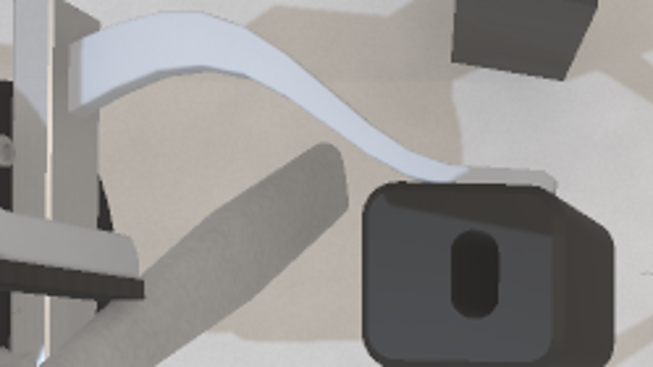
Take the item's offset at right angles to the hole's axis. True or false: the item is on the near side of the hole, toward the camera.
False

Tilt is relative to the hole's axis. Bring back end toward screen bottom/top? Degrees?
Toward screen top, 16.5°

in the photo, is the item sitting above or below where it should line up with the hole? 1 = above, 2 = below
1

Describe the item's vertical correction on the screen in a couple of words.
Move it down

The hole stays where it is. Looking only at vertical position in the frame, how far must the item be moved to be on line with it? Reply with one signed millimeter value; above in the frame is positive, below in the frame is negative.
-7.4 mm

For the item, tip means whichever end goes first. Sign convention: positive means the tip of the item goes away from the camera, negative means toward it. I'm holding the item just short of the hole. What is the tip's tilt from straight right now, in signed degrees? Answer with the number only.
14.8

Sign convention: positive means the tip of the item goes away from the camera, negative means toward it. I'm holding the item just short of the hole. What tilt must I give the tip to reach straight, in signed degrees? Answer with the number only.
-14.8
